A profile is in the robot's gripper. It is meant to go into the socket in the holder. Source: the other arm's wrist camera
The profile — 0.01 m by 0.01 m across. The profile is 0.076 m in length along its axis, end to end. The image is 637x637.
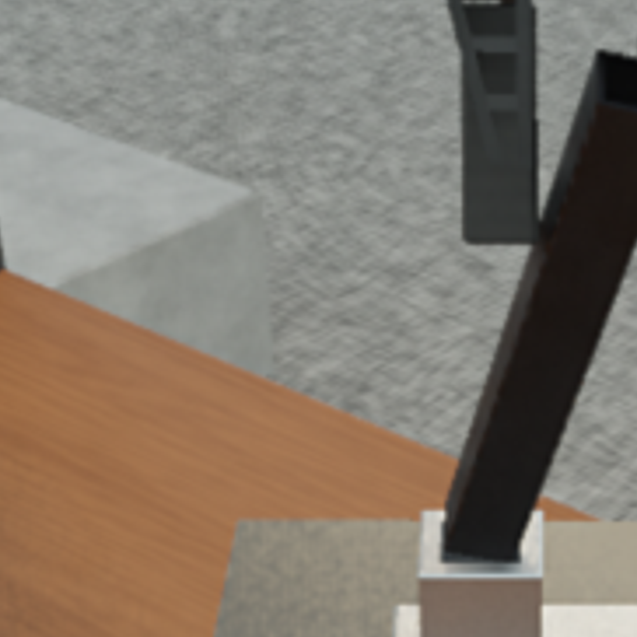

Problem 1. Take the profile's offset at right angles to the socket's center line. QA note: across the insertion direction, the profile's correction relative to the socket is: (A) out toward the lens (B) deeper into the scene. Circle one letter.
B

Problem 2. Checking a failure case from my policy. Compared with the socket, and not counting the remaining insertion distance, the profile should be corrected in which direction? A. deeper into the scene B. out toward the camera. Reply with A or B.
A

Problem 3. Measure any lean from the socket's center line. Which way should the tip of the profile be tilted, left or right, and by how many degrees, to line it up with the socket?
Right, 13.6 degrees

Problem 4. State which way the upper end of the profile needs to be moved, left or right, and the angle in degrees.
Left, 13.6 degrees

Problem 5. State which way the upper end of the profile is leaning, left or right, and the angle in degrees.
Right, 13.6 degrees

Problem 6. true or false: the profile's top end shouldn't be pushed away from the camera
false
